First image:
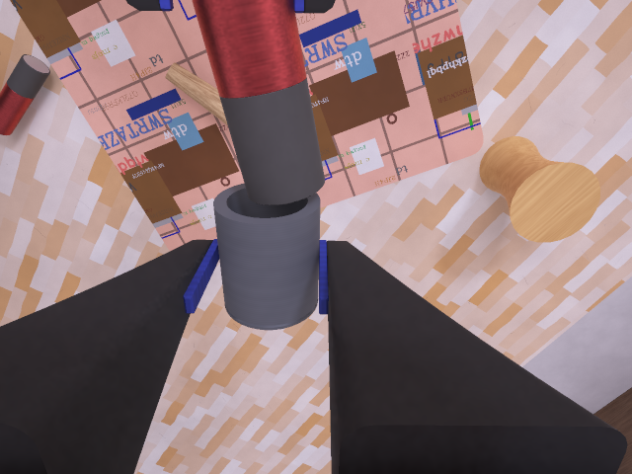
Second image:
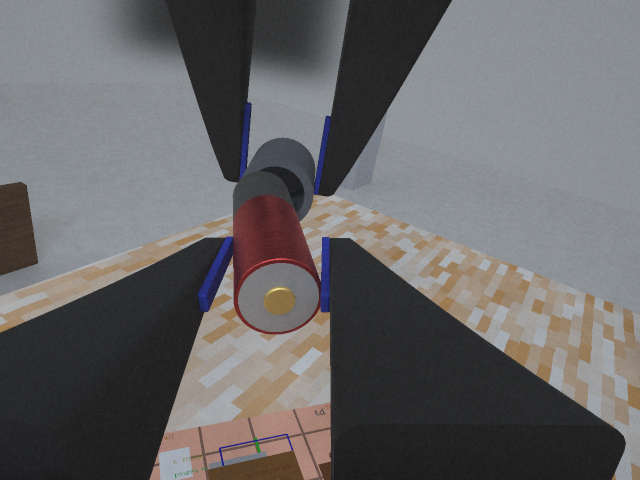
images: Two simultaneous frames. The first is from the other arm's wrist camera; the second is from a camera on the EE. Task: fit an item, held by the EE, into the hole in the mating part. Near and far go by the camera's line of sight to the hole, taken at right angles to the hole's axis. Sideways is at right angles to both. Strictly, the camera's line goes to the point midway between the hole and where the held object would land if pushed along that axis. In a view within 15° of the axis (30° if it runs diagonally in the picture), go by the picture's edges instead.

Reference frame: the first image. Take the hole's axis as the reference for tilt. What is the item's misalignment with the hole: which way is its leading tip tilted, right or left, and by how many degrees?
Right, 11 degrees
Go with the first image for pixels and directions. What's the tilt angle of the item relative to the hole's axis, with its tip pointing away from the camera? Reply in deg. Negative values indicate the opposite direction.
1
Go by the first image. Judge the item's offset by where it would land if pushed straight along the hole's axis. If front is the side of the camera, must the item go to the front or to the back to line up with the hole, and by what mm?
To the front, 0.8 mm.
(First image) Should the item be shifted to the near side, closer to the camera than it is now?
Yes
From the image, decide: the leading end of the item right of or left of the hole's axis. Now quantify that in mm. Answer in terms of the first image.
right, 5.2 mm
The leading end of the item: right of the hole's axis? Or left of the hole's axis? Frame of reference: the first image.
right
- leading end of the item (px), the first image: [286, 187]
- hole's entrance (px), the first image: [267, 200]
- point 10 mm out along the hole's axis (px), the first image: [265, 164]
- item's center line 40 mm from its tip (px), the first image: [248, 22]
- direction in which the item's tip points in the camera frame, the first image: [0.17, 0.84, 0.52]
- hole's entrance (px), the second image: [276, 194]
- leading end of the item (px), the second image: [261, 198]
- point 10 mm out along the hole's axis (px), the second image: [273, 203]
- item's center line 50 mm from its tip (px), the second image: [272, 259]
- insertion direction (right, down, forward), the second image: [0.01, -0.45, 0.89]
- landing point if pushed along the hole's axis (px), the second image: [262, 195]
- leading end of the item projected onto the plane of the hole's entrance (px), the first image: [286, 198]
